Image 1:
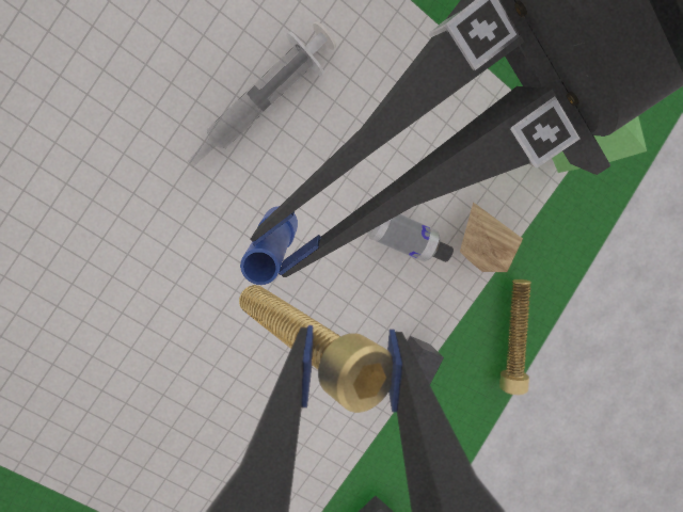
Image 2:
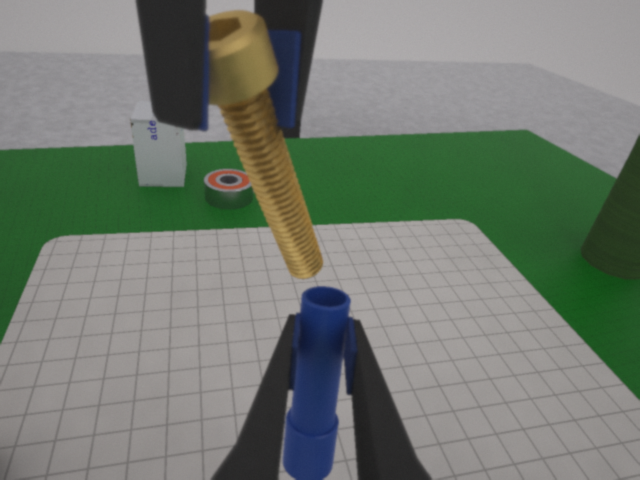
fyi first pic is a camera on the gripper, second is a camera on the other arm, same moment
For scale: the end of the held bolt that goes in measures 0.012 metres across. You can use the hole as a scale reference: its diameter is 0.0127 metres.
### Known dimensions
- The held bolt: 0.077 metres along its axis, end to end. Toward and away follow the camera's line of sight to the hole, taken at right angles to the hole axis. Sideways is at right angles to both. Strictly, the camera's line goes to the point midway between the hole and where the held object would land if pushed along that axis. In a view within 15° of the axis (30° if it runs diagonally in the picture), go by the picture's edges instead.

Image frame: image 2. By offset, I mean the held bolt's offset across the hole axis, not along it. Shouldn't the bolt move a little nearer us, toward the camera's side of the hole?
Yes
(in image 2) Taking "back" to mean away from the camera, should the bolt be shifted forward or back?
forward
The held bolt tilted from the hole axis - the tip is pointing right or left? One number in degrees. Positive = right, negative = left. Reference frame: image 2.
15
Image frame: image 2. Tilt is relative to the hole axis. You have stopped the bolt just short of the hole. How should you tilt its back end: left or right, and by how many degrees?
Right, 15°
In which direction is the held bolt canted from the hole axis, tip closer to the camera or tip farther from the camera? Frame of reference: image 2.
Farther
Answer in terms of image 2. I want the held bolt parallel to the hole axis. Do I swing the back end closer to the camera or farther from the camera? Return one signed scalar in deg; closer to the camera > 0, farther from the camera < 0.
-30
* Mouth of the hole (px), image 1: [259, 267]
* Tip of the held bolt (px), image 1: [252, 298]
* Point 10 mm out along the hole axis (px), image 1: [255, 276]
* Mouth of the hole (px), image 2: [326, 296]
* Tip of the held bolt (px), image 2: [306, 265]
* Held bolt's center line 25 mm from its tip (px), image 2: [286, 212]
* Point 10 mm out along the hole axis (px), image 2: [329, 267]
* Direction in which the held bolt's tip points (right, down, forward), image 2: [0.21, 0.63, 0.75]
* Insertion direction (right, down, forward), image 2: [-0.09, 0.93, 0.36]
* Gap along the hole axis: 0.62 cm
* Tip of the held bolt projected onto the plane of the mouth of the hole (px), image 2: [304, 282]
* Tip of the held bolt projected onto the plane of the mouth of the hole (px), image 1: [255, 292]
